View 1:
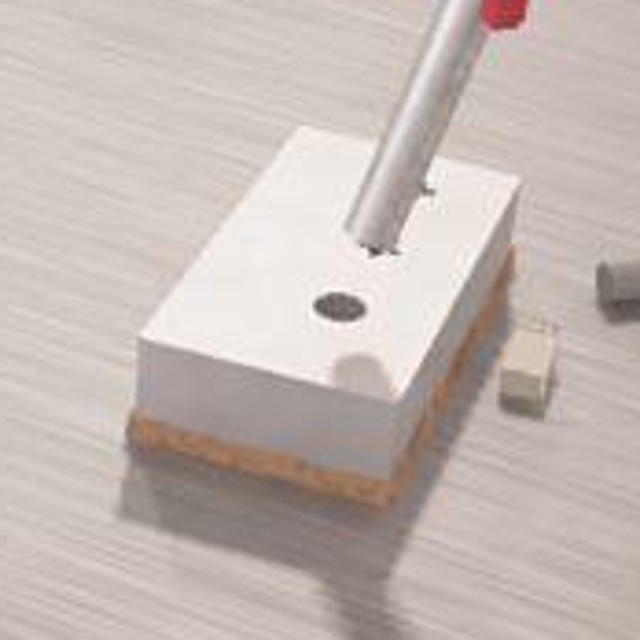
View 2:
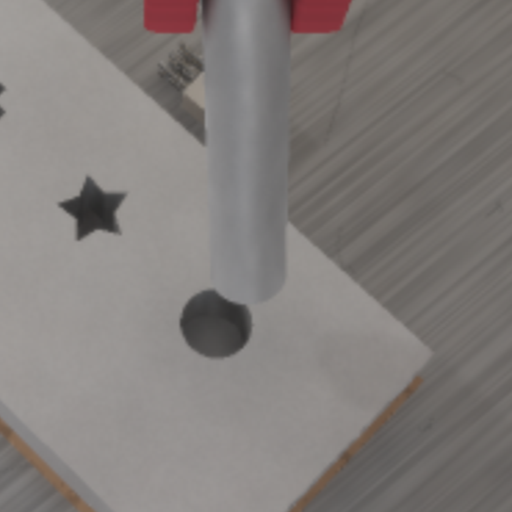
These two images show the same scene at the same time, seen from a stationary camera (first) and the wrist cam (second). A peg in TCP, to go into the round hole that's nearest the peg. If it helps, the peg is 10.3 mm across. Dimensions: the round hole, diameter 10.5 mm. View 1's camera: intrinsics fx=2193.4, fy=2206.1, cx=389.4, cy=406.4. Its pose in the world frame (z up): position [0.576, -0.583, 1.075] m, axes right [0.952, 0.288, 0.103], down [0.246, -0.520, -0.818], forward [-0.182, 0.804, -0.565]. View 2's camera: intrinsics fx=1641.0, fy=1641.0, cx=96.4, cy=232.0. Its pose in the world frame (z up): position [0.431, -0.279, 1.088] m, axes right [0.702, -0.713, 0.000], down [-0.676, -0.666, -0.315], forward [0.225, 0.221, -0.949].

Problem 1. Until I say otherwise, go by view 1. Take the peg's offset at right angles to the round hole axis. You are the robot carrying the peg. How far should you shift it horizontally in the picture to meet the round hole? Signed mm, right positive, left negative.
-3.8 mm
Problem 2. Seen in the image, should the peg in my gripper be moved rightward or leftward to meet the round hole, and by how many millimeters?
Leftward, 3.8 mm
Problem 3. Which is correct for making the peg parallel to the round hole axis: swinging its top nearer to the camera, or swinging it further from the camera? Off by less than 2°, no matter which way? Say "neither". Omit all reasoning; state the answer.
Nearer
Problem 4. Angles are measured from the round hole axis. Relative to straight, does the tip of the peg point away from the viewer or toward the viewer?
toward
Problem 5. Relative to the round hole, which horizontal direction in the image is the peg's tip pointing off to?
Left
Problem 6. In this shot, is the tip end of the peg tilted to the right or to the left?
It's tilted to the left.
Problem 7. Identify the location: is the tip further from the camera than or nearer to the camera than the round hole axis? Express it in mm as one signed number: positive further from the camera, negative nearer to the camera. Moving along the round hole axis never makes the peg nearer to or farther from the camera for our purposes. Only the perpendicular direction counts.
-1.6
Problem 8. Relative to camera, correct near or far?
Far
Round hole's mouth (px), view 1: x=340, y=307
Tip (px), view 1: x=368, y=238
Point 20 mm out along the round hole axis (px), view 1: x=350, y=213
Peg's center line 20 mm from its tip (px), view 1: x=411, y=138
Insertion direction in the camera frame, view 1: [-0.10, 0.82, 0.57]
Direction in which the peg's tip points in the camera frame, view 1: [-0.39, 0.87, 0.31]
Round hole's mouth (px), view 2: x=216, y=323
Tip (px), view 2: x=248, y=274
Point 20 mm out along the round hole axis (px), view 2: x=226, y=284
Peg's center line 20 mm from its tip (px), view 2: x=247, y=176
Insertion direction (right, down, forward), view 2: [0.00, 0.32, 0.95]
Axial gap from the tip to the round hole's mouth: 16.2 mm
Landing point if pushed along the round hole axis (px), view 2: x=238, y=307
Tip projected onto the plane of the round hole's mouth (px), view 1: x=359, y=314
